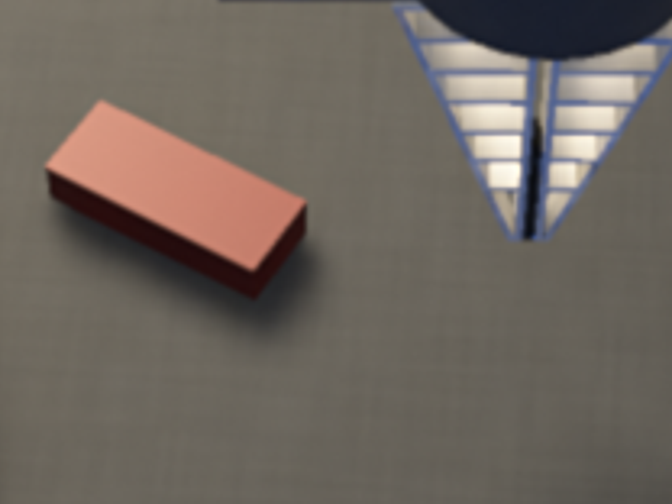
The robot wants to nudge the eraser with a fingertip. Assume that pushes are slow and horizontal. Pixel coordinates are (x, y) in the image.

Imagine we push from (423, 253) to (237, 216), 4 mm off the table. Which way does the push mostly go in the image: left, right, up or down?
left

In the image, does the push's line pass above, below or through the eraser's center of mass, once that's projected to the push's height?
Through it

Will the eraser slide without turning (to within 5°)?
Yes.
